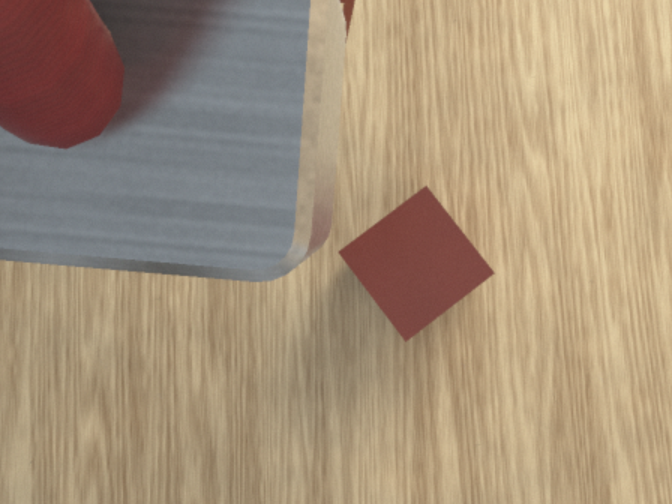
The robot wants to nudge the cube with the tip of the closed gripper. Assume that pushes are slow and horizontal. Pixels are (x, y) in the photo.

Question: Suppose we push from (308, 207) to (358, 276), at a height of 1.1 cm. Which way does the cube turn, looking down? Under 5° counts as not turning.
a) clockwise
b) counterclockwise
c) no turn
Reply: b
